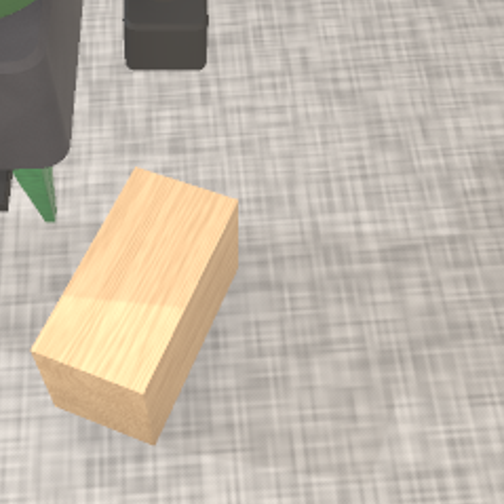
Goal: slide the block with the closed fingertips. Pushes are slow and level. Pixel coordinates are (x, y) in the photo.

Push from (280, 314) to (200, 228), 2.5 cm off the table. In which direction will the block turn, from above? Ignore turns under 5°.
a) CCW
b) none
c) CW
a
